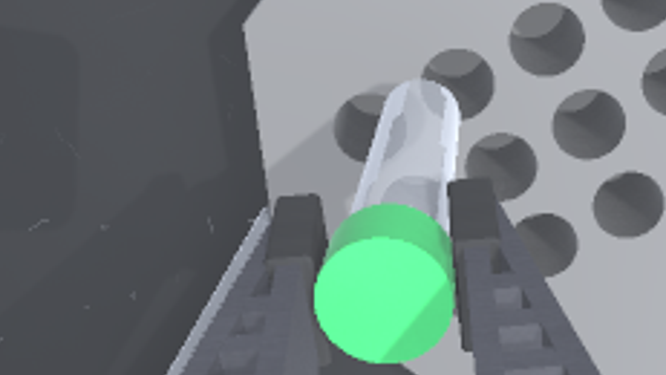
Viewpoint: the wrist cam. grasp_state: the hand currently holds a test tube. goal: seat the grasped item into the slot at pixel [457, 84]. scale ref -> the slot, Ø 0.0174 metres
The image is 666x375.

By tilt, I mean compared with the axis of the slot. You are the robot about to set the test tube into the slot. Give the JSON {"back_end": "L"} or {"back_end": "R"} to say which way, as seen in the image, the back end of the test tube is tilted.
{"back_end": "L"}
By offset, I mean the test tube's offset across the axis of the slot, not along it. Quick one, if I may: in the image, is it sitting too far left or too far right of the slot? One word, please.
left
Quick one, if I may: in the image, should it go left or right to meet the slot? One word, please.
right
